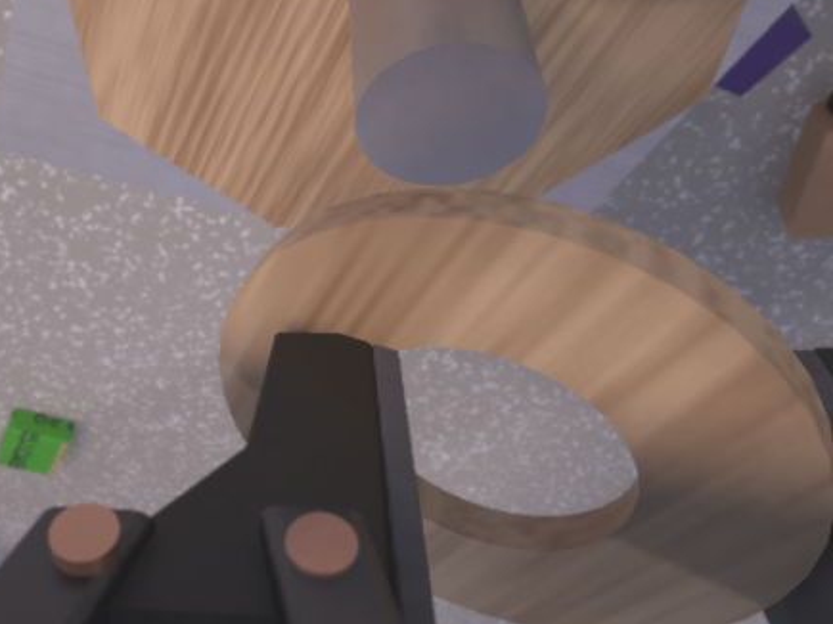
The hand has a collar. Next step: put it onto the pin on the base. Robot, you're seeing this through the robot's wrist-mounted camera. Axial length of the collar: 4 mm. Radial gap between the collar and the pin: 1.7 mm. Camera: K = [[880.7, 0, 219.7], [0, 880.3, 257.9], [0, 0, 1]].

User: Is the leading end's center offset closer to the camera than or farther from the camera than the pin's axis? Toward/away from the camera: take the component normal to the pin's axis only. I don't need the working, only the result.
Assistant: Farther

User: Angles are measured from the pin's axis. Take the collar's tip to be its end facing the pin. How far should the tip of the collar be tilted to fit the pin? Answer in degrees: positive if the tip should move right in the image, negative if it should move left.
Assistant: -20°

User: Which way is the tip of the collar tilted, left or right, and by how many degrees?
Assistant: Right, 20 degrees

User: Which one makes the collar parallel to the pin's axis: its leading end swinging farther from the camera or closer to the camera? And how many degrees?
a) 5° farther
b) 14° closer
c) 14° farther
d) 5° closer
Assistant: b

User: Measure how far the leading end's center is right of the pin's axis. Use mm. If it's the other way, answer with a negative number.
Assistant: 0
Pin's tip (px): x=449, y=120
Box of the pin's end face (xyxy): [354, 42, 547, 185]
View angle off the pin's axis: 42°
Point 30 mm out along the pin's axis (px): x=481, y=327
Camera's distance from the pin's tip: 10.9 cm
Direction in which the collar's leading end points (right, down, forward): [0.45, -0.61, 0.66]
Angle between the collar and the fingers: 23°
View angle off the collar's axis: 50°
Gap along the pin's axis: 39 mm
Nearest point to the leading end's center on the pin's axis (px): x=494, y=412
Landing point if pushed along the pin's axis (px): x=446, y=131
